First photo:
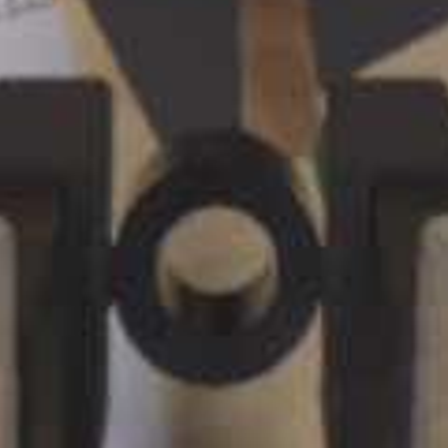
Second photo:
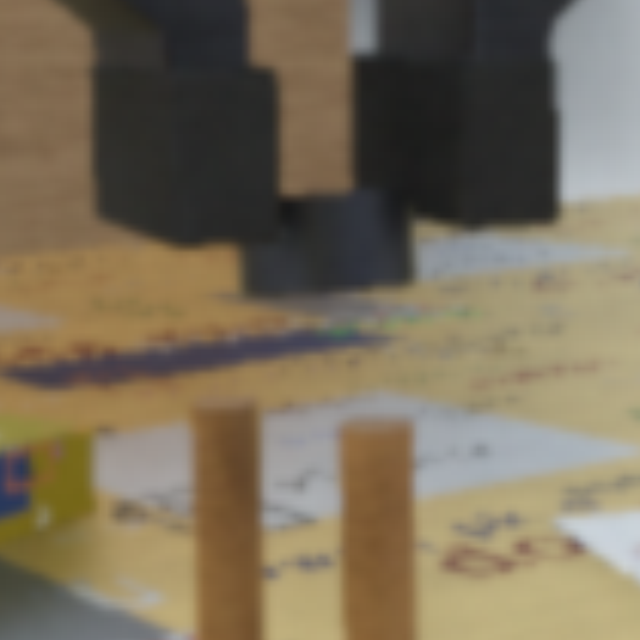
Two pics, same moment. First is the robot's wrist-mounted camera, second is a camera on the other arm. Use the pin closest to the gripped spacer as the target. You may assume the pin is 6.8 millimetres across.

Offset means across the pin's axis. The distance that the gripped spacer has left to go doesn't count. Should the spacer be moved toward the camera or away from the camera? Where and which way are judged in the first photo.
toward the camera
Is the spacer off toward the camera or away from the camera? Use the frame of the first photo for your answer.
away from the camera
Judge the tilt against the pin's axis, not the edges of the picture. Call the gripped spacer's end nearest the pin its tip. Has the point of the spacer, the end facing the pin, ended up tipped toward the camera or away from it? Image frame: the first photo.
Away from it
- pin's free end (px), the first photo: (282, 123)
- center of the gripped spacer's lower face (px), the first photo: (217, 231)
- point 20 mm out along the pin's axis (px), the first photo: (292, 235)
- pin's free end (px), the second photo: (376, 424)
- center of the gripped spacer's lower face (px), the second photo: (329, 292)
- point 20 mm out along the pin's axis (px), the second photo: (371, 202)
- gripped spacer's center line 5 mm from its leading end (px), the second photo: (325, 235)
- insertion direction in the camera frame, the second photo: [0.03, 1.00, 0.09]
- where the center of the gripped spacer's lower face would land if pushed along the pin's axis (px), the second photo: (332, 436)
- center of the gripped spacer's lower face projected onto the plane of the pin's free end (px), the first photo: (218, 161)
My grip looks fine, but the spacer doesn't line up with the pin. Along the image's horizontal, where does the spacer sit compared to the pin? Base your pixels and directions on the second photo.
To the left of it.
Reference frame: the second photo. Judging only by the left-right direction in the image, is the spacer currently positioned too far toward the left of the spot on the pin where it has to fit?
Yes
